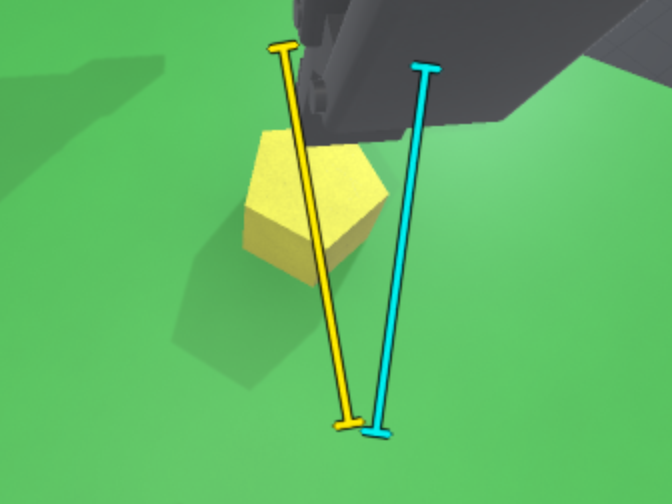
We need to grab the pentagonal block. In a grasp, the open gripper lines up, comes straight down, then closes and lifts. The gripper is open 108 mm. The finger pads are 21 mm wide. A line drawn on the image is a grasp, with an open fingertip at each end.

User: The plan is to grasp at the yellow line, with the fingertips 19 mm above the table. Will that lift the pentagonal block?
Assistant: Yes.
